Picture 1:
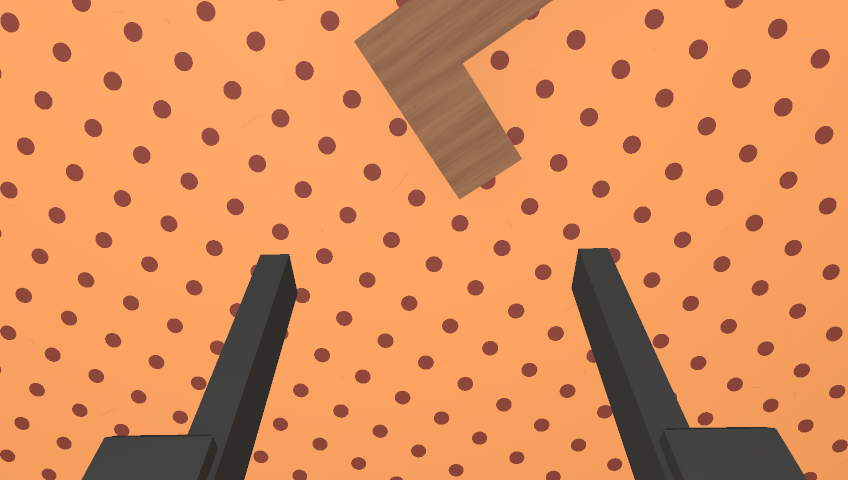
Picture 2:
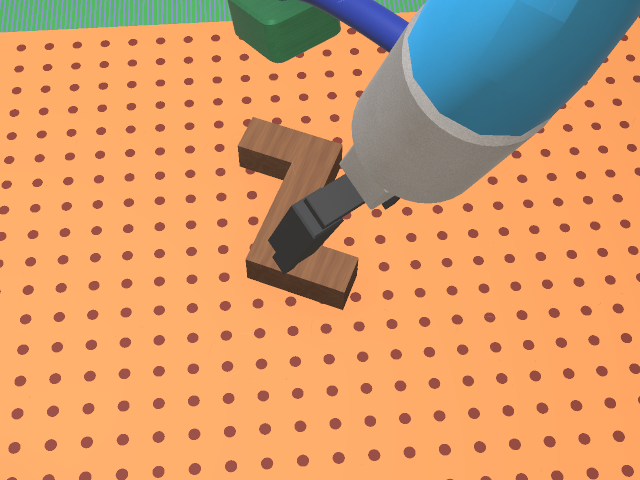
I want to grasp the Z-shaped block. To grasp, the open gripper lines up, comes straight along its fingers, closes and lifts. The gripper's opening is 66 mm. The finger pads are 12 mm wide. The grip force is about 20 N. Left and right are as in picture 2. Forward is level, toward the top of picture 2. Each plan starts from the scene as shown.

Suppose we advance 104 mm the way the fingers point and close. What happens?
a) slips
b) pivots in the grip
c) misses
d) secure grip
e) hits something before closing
d

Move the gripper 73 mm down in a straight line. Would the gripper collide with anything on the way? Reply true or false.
false

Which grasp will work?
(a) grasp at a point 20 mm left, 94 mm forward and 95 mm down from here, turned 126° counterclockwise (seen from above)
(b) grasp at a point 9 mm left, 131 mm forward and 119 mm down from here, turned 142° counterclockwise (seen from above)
(a)

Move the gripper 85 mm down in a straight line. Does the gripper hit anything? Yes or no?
No

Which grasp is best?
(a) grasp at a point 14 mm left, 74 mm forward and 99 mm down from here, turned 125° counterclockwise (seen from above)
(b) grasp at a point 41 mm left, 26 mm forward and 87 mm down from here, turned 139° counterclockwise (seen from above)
(a)

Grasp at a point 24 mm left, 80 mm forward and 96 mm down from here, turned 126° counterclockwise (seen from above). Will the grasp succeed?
Yes

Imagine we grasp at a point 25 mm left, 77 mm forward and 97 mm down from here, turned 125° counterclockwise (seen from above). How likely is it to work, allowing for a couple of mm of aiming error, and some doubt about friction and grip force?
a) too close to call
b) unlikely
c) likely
c

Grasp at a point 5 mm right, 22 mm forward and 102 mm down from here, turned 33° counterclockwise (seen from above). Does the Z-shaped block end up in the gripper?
Yes

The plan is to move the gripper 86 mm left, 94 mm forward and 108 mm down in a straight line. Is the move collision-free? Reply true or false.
false

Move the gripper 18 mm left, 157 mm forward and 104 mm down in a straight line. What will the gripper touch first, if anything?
The Z-shaped block
